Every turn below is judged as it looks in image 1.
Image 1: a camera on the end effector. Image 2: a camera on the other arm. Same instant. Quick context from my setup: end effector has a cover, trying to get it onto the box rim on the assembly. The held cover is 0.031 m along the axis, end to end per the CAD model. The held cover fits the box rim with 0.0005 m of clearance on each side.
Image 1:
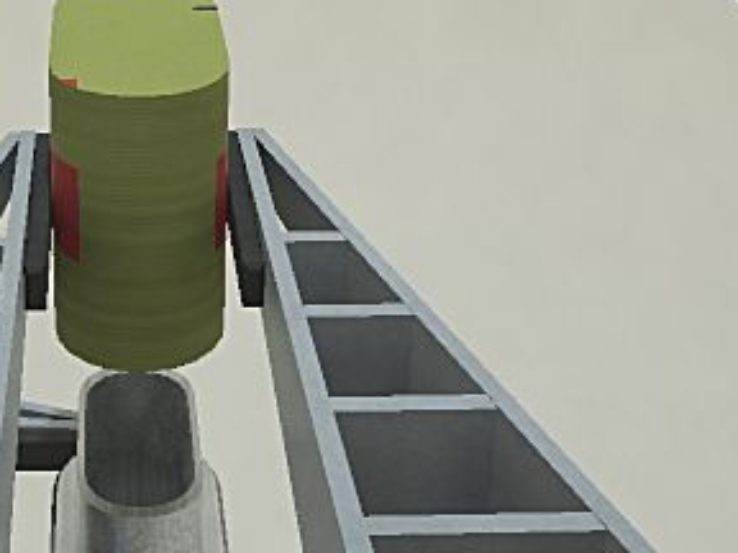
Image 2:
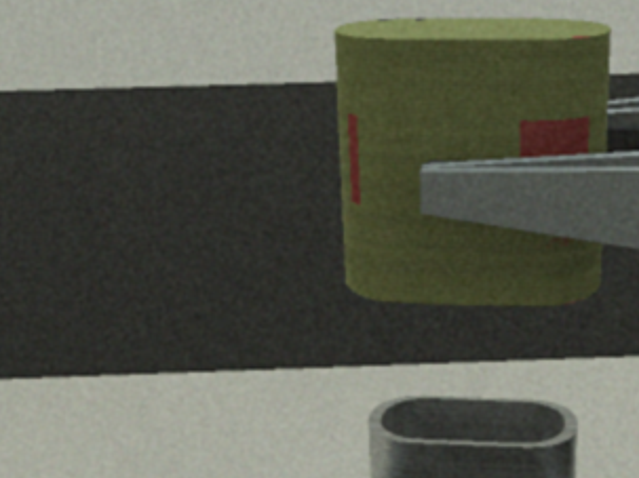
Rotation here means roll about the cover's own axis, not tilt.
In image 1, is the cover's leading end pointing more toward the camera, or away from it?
away
